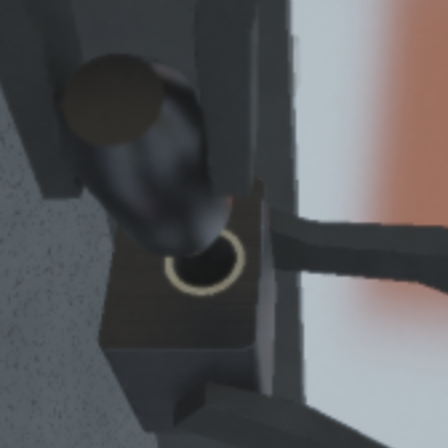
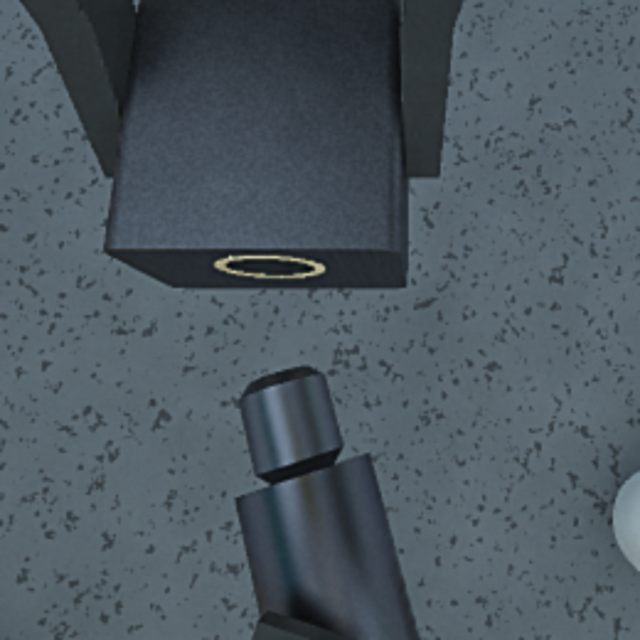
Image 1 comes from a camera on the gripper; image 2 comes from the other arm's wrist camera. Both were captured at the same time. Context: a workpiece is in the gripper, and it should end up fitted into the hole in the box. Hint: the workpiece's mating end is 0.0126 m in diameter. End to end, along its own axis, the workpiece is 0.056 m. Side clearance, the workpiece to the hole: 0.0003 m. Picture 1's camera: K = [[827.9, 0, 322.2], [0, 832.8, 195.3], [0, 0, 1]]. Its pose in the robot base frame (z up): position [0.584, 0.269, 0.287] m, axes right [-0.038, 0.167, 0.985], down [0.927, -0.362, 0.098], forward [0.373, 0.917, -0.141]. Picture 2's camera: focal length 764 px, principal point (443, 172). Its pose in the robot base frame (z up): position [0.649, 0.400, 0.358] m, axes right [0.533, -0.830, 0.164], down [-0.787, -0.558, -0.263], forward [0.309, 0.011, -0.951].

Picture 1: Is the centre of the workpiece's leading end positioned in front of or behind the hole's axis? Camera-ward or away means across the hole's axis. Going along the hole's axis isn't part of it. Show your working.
Picture 1: leading end at (189, 225), hole at (204, 259)
Picture 2: leading end at (279, 375), hole at (270, 267)
Let g be the gap along the axis, d the offset away from picture 1's camera, and s the offset to the right in picture 1
s ≈ -1.4 mm
In picture 1 it looks 6.8 mm out along the axis: 0.54 g + 0.84 d + 0.01 s = 6.8
In picture 2 it looks 15.3 mm out along the axis: 0.98 g + 0.09 d - 0.17 s = 15.3
Solving: g = 15.5 mm, d = -1.9 mm
Answer: in front

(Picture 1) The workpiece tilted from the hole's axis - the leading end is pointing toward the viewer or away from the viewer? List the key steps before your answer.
Leading end at (189, 225)
50 mm back along its center line: (124, 117)
If it were straight, that would be at (139, 21)
The difference has a component of 77.9 px toward the viewer
At about 5.35 px/mm, that's 77.9 / 5.35 = 14.6 mm
Its tail end leans asin(14.6 / 50) = 17° that way, so its leading end points away from the viewer
Answer: away

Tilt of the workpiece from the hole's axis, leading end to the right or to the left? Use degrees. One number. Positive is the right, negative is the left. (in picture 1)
5

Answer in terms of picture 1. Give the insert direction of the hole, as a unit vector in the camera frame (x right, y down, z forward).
[0.01, 0.59, 0.81]

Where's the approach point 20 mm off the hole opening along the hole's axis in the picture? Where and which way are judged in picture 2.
(260, 407)

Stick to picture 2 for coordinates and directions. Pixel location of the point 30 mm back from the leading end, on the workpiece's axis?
(333, 598)

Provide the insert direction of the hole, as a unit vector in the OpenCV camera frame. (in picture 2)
[0.00, -0.95, 0.32]

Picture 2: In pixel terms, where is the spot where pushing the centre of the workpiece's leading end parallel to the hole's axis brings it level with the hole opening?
(286, 268)

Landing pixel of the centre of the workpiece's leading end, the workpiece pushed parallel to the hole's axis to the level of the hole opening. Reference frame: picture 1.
(199, 268)

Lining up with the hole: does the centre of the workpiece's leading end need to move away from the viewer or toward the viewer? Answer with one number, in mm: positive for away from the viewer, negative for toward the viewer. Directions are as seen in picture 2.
-0.3

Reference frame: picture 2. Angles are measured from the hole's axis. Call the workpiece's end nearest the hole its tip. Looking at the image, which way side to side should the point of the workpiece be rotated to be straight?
Right
